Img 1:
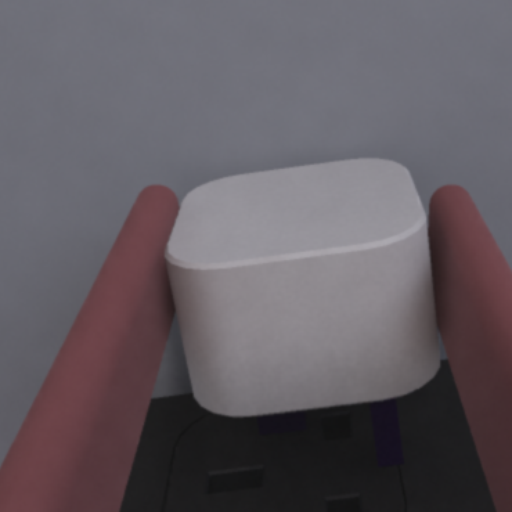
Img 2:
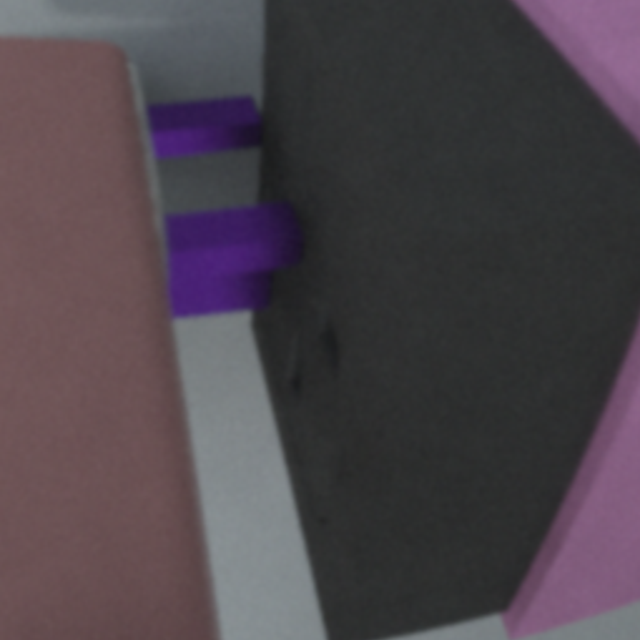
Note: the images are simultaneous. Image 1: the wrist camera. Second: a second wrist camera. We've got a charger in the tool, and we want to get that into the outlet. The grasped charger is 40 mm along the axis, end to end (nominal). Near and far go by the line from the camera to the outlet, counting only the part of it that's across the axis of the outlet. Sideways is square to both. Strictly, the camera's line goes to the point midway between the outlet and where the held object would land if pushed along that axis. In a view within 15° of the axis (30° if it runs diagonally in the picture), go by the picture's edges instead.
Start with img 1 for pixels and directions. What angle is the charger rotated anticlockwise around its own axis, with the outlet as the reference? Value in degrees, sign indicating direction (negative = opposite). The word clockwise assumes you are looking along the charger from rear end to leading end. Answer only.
-1
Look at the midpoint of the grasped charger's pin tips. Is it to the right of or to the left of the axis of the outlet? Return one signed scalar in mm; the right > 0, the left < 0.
9
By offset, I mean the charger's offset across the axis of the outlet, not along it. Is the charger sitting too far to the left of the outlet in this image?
No
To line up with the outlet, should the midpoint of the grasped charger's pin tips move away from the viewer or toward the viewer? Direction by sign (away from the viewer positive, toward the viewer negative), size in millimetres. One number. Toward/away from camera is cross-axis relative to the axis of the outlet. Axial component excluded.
-9
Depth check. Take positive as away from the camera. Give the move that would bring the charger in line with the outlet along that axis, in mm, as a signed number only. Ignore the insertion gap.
-9
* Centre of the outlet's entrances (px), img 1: (281, 473)
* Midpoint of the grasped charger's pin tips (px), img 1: (327, 422)
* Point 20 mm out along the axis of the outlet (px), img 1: (261, 365)
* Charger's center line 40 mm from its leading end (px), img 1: (293, 204)
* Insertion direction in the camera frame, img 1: [0.14, 0.94, 0.32]
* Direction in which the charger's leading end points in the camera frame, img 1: [0.14, 0.94, 0.32]
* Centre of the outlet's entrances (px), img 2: (300, 330)
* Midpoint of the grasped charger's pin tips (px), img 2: (273, 232)
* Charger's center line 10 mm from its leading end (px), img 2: (193, 241)
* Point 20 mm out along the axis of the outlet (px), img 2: (136, 349)
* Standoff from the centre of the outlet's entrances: 2 mm
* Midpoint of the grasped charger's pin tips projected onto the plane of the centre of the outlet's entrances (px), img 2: (288, 230)
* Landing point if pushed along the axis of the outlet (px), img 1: (328, 431)
